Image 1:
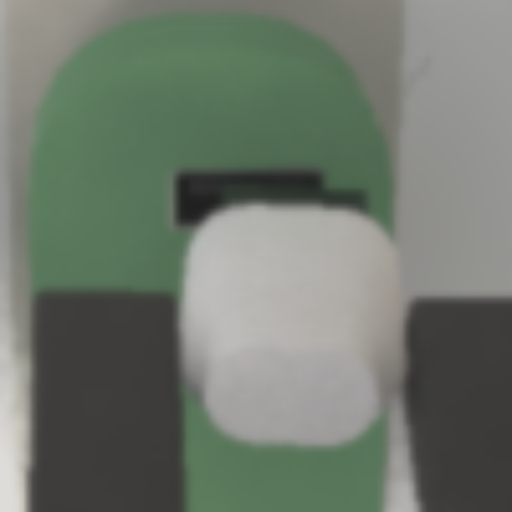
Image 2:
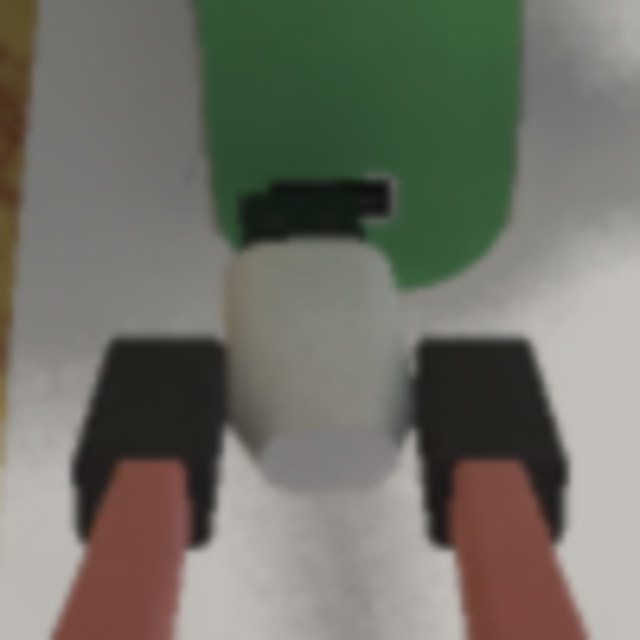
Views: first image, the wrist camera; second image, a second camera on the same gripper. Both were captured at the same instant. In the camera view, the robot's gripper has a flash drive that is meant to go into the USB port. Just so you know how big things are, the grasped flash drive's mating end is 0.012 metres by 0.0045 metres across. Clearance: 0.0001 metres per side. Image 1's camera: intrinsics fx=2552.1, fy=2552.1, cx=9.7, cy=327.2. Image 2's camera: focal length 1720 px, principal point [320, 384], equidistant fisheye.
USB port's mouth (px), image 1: [248, 198]
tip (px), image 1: [292, 211]
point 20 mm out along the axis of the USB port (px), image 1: [265, 278]
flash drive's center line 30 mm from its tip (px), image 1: [291, 355]
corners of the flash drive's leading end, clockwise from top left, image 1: [221, 182], [367, 189], [364, 240], [219, 233]
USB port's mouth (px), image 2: [332, 199]
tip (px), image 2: [297, 208]
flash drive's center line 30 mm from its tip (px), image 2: [321, 405]
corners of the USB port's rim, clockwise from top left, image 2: [271, 182], [392, 179], [393, 216], [273, 219]
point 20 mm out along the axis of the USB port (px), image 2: [333, 329]
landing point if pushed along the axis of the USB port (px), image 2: [297, 196]
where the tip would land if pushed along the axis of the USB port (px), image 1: [290, 204]
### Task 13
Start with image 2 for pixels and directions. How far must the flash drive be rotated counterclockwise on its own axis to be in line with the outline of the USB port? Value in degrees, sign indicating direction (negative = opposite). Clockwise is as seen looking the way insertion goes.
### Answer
2
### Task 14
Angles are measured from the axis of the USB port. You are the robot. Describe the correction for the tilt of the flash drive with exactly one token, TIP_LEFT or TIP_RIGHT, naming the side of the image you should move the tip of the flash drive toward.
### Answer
TIP_RIGHT
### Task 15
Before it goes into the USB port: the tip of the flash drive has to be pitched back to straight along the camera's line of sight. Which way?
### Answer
Toward the lens
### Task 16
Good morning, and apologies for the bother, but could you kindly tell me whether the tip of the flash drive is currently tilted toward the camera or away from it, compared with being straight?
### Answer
Away
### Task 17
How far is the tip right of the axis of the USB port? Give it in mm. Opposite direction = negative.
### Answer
-3.6
